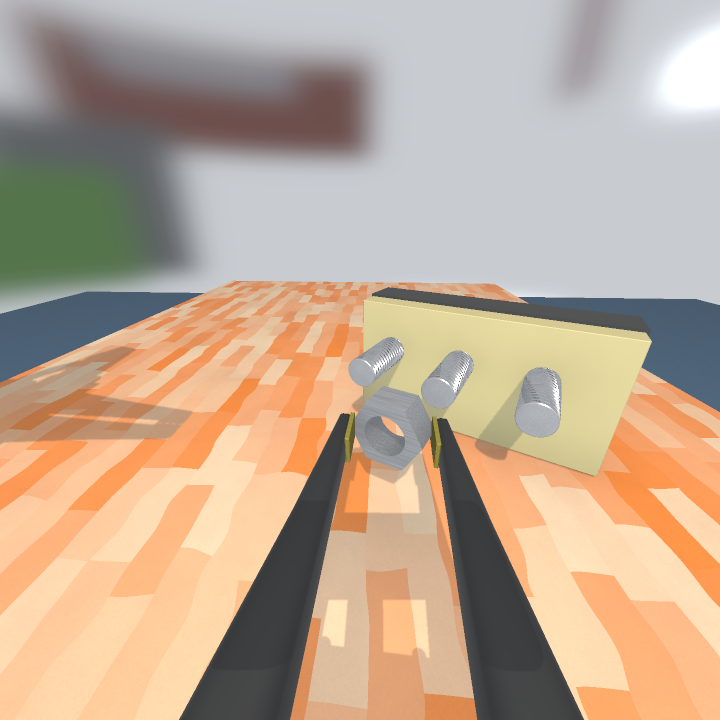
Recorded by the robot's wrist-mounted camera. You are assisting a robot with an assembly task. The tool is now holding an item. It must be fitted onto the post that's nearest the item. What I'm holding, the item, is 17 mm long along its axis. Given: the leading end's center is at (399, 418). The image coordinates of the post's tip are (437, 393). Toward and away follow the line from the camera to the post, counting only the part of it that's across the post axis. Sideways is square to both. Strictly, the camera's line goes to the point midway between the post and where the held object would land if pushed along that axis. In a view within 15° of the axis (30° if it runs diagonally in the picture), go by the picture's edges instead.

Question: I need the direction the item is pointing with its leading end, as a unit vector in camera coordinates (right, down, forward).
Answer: [0.51, -0.34, 0.79]
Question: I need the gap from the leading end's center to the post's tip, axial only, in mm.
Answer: 29.4 mm
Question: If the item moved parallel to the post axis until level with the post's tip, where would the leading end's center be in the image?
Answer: (420, 392)
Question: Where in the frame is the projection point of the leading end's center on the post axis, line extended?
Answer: (417, 420)
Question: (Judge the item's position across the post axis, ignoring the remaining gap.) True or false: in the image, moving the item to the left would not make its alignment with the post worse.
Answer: False
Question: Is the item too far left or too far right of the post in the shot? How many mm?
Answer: Left, 7.5 mm
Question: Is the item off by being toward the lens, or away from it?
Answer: Away from the lens, 6.2 mm.
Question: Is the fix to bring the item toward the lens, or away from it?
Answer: Toward the lens, 6.2 mm.
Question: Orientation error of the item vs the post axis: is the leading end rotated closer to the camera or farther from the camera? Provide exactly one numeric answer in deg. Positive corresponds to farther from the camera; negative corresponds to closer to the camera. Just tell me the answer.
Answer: 1
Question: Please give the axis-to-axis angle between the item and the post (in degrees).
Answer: 1 degree
